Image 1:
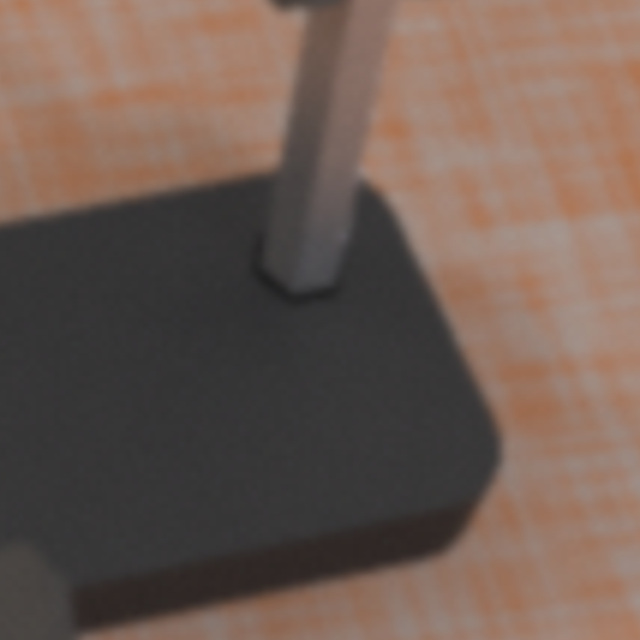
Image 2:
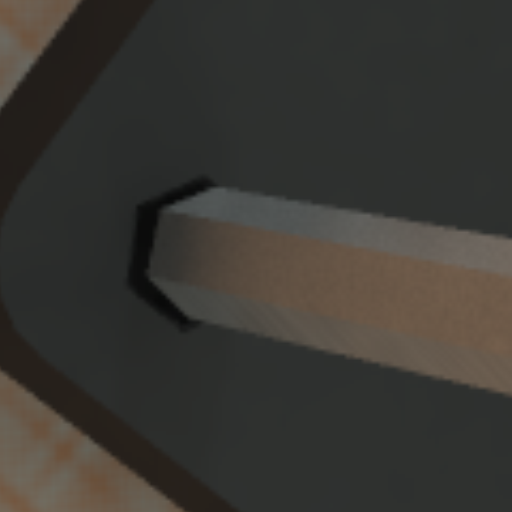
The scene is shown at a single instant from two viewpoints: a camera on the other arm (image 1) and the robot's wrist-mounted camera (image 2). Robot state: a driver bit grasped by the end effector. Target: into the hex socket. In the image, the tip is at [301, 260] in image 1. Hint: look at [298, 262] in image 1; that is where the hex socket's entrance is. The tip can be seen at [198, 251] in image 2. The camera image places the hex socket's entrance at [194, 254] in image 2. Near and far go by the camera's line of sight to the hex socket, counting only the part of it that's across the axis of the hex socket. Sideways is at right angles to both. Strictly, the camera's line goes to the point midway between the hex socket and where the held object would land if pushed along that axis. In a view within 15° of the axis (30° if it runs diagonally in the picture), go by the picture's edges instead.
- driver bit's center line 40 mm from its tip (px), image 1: [346, 38]
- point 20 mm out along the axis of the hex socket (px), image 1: [343, 152]
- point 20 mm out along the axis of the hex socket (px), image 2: [347, 267]
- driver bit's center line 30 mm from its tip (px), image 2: [482, 310]
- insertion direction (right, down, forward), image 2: [-0.61, -0.02, 0.79]
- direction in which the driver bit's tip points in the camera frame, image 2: [-0.68, -0.10, 0.72]
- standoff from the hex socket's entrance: 0.6 mm
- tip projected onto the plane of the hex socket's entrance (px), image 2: [193, 251]
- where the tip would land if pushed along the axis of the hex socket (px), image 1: [299, 263]

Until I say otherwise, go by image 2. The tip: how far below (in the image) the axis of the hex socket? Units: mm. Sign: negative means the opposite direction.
-0.2

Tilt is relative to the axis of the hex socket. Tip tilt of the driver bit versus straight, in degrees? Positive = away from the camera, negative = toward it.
-6°

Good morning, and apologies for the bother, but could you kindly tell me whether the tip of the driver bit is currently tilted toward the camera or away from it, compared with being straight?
Toward

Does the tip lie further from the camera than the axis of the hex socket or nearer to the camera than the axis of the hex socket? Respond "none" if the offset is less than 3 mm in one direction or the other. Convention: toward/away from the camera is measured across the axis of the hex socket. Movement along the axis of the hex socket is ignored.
none

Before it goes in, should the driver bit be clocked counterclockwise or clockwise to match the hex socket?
counterclockwise

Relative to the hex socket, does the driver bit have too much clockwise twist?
Yes.

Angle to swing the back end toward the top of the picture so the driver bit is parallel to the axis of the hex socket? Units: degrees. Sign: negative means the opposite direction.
4

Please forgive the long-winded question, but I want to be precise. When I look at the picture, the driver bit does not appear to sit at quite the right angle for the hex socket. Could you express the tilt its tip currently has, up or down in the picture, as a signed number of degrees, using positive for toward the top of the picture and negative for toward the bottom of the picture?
+4°

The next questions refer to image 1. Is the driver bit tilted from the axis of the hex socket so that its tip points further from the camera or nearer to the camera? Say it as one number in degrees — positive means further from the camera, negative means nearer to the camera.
5

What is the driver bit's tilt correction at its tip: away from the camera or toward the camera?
The tip needs 5° toward the camera.
